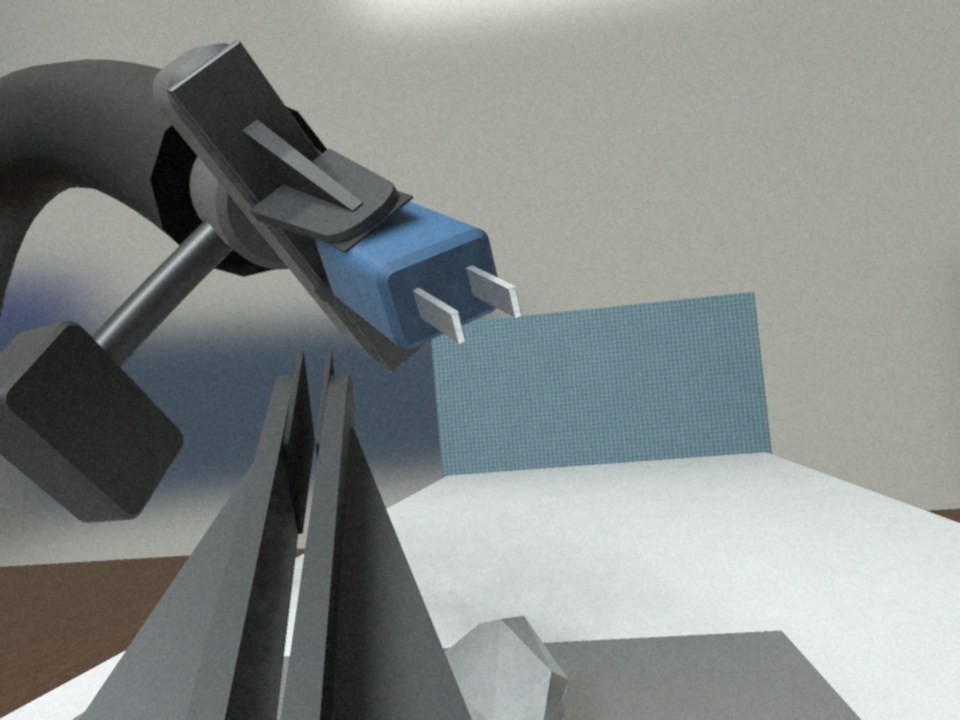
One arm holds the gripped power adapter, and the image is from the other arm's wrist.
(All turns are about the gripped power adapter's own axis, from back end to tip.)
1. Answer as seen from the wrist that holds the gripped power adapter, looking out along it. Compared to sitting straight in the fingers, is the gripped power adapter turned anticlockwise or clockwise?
anticlockwise

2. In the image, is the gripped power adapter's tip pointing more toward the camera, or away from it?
toward
